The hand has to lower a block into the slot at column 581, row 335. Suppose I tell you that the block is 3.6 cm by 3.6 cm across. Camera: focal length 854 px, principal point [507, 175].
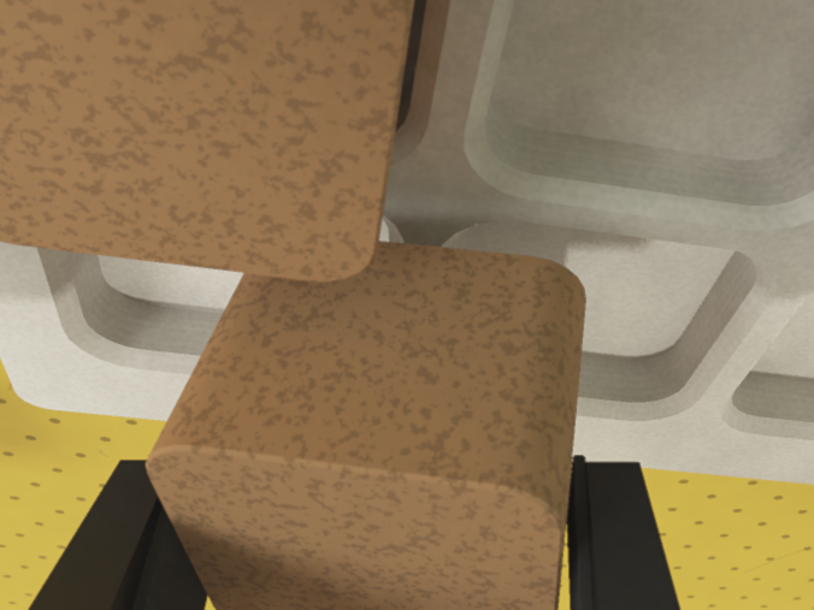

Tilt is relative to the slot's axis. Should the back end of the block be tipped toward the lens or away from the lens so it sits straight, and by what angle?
Away from the lens, 7°
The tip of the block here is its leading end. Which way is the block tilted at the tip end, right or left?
Right
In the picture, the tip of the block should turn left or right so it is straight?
left
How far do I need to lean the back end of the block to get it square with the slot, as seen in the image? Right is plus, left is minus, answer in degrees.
8°
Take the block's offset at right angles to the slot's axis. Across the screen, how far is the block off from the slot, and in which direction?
19 mm to the left
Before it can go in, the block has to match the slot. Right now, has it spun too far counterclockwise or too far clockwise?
counterclockwise
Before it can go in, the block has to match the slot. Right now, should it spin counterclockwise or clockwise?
clockwise
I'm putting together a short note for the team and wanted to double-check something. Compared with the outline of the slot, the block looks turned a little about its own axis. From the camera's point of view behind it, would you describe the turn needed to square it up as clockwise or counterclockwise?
Clockwise
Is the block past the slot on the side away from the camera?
No
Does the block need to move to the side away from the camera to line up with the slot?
Yes
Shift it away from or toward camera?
Away
